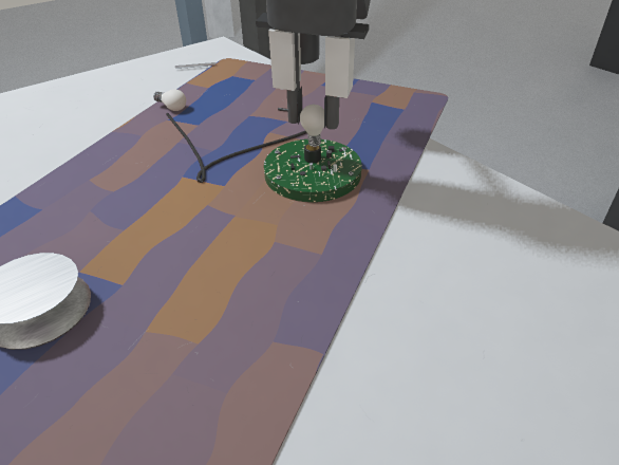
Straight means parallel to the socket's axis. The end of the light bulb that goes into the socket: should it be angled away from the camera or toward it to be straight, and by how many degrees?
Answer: Toward the camera, 4.8°

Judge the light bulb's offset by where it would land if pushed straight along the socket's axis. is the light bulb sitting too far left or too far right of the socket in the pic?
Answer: too far right

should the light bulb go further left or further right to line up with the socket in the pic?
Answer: further left
